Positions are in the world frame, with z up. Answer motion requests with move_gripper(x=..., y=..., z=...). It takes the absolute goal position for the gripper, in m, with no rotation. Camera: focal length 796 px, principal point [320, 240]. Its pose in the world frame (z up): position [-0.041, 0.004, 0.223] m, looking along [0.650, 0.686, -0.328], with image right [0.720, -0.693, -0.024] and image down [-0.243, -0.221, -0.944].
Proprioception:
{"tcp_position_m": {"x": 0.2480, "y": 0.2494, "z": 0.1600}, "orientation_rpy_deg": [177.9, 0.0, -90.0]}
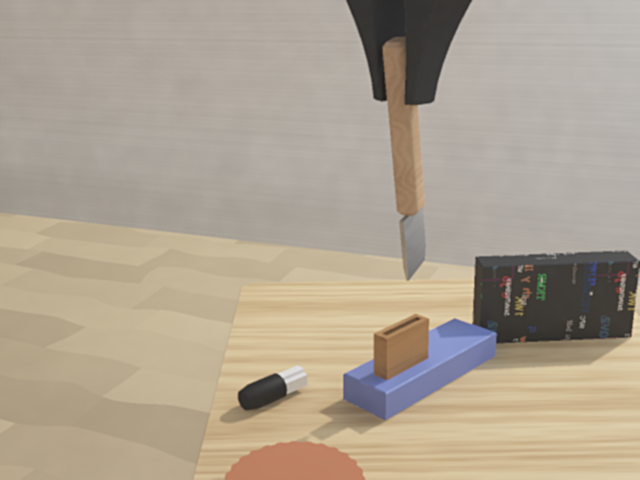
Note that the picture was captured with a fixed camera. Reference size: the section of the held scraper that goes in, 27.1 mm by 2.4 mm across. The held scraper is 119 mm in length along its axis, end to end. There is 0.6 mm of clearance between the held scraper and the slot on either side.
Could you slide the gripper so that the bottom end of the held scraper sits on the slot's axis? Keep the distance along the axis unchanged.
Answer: move_gripper(x=0.2421, y=0.2534, z=0.1600)
